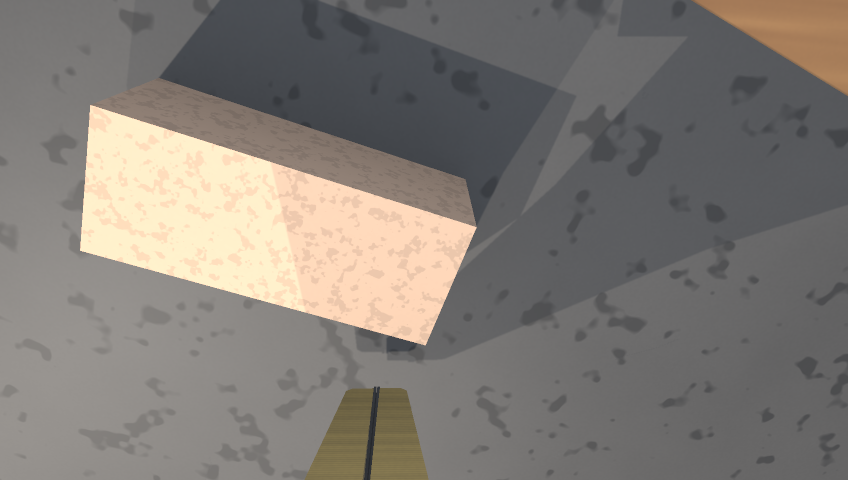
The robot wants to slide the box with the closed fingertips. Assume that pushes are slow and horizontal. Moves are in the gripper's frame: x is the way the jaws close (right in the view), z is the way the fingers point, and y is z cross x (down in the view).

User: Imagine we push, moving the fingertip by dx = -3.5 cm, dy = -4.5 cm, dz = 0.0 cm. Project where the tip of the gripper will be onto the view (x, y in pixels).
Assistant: (192, 224)

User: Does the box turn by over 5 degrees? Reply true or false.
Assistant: true
